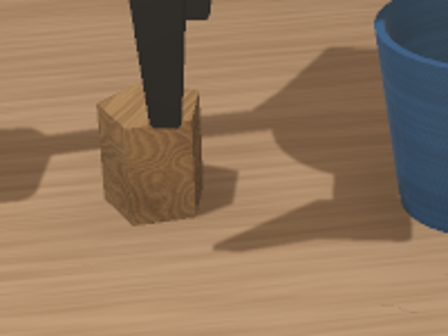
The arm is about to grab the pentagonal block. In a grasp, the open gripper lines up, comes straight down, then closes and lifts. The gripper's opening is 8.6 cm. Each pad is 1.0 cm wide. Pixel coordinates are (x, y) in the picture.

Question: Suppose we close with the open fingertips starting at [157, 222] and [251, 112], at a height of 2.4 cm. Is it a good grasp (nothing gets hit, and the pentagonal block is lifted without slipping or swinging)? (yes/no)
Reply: no
